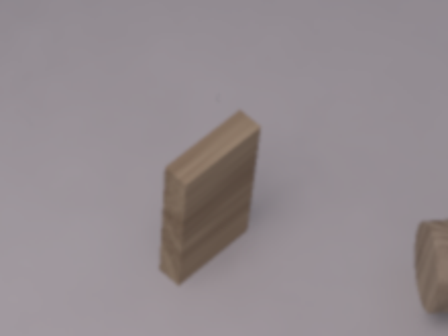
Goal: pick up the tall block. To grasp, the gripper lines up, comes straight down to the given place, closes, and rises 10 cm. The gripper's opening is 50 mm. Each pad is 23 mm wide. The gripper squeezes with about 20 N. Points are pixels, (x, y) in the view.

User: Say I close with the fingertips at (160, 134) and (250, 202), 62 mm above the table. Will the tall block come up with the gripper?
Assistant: Yes.
